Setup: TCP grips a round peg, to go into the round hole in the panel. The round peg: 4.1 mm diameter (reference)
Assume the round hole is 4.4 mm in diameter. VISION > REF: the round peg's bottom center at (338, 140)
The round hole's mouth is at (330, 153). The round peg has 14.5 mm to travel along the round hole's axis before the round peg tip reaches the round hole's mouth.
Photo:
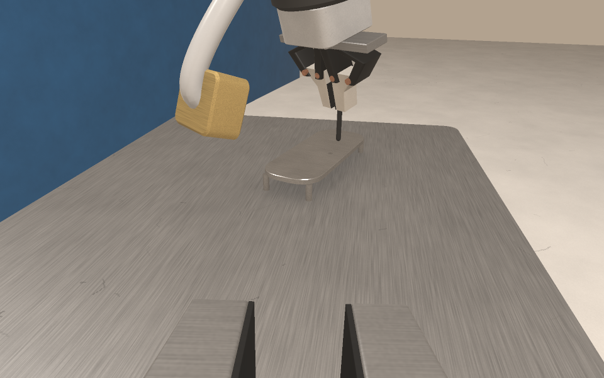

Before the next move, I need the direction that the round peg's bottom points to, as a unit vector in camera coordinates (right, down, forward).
[-0.01, 0.90, 0.44]
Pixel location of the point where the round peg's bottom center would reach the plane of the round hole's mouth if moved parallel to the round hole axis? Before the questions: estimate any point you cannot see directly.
(337, 157)
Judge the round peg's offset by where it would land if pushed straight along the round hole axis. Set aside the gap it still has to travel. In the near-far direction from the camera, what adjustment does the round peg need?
Move it farther from the camera.
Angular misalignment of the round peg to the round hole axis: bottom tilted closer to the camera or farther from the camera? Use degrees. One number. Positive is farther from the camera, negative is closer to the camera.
0.0
